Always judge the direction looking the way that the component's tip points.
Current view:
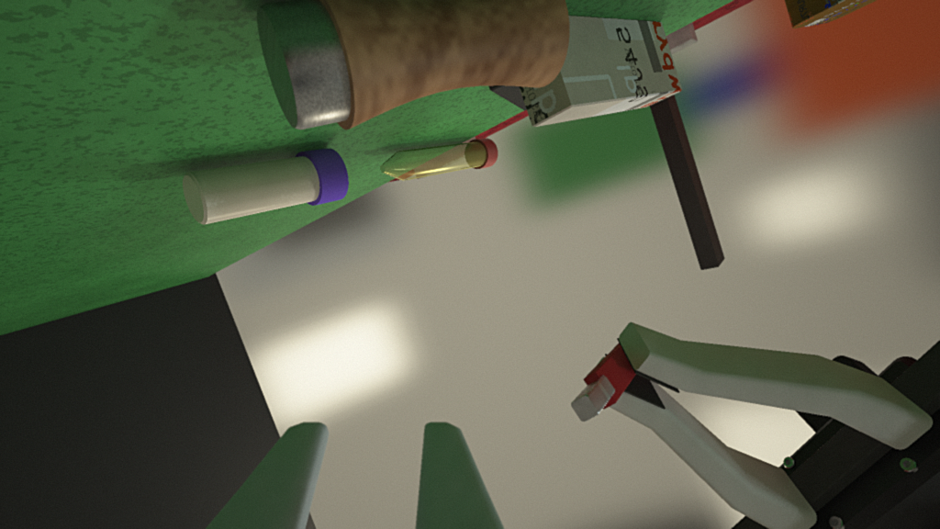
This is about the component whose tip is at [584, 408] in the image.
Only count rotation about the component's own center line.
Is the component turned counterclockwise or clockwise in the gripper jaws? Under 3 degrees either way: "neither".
counterclockwise

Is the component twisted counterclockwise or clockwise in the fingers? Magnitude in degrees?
counterclockwise, 19 degrees
